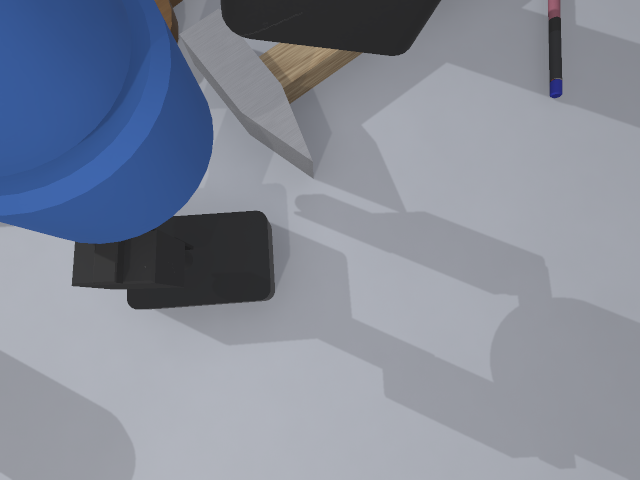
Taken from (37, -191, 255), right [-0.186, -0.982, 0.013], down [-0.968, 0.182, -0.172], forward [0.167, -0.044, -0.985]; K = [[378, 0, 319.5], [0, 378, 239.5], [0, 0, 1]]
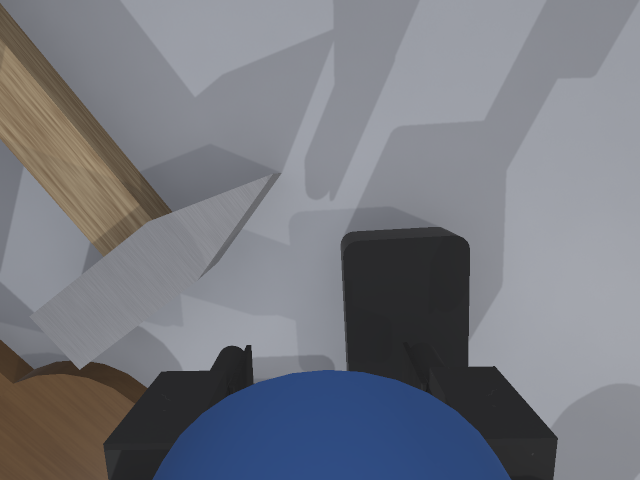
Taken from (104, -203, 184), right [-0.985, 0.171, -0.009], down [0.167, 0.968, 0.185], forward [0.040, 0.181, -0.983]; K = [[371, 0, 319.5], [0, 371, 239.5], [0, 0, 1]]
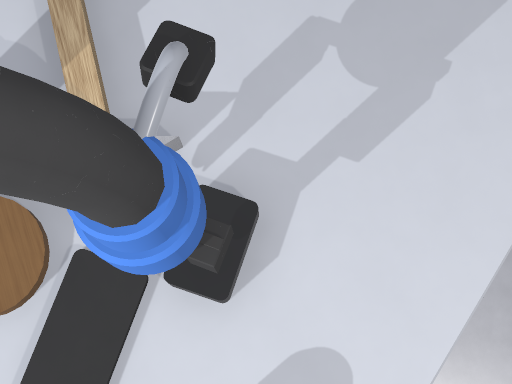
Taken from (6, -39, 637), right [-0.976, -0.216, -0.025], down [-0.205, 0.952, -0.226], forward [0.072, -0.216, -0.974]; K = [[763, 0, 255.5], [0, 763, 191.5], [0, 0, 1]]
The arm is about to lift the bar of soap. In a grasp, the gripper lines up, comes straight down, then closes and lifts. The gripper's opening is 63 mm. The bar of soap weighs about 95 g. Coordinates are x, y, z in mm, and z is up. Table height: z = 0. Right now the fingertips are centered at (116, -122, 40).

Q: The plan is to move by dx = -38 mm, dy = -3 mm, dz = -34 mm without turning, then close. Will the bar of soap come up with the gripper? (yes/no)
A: yes

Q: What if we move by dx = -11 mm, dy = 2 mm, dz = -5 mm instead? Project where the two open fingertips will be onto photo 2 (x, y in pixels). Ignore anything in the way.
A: (281, 363) and (425, 361)
